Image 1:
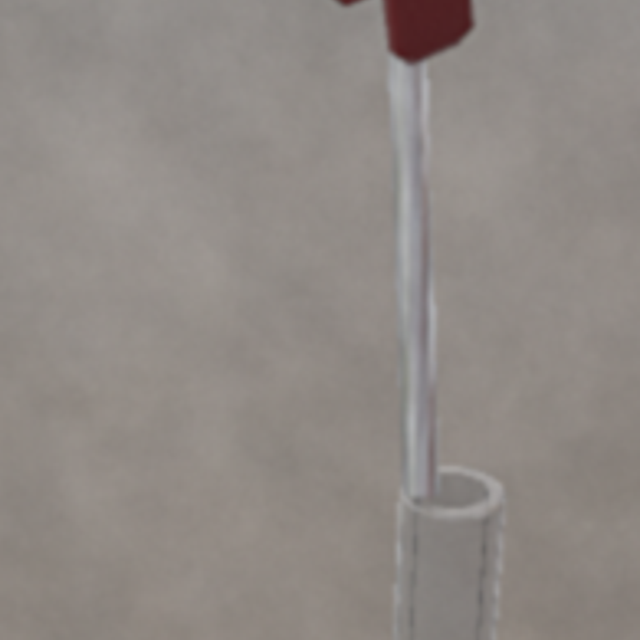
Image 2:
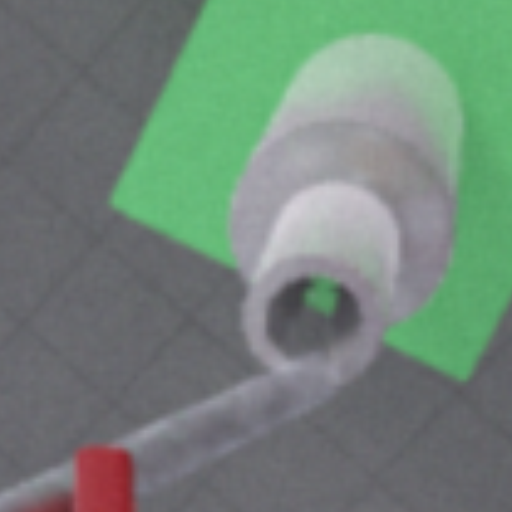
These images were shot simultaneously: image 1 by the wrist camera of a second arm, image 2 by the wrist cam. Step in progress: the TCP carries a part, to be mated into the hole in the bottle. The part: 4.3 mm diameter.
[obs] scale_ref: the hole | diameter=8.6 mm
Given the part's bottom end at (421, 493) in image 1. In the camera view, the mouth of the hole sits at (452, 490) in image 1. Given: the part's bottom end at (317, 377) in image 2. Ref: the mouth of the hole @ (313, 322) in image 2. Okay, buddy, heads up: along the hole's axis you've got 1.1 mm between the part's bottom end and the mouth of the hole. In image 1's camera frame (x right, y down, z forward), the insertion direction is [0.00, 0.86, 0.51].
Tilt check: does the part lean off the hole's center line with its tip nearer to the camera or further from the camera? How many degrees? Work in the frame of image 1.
16 degrees nearer
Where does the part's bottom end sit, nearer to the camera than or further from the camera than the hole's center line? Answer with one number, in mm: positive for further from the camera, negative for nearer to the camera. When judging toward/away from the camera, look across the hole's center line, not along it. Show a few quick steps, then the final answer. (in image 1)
Image 1: tip at (421, 493), hole at (452, 490)
Image 2: tip at (317, 377), hole at (313, 322)
Let g be the gap along the axis, d the offset away from image 1's camera, and s the offset to the right in image 1
s ≈ -3.7 mm
In image 1 it looks -0.6 mm out along the axis: 0.87 g + 0.5 d = -0.6
In image 2 it looks 1.6 mm across the axis (right is positive): -0.94 d + 0.34 s = 1.6
Solving: g = 1.1 mm, d = -3.0 mm
Answer: -3.0
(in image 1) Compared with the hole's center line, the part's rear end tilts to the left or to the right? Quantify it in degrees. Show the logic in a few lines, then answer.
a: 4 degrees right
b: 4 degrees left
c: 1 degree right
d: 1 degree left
Tip at (421, 493)
30 mm back along its center line: (413, 237)
If it were straight, that would be at (432, 257)
The difference has a component of 20.8 px to the left
At about 8.96 px/mm, that's 20.8 / 8.96 = 2.3 mm
Its rear end leans asin(2.3 / 30) = 4° that way, so its tip points to the right
Answer: b
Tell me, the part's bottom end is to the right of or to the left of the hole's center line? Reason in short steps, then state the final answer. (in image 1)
Tip at (421, 493), hole at (452, 490)
Gap along the axis ≈ 1.1 mm
Pushed straight in, it lands at (420, 501)
Its miss has a component of 31.1 px to the left
Scale that way ≈ 8.48 px/mm
Offset = 31.1 / 8.48 = 3.7 mm
Answer: left
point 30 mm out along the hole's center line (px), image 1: (465, 257)
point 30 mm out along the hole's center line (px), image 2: (283, 426)
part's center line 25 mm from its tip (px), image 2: (206, 431)
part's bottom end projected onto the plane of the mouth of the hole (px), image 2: (318, 374)
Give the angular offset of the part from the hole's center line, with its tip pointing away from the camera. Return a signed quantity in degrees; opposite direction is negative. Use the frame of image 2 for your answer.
1
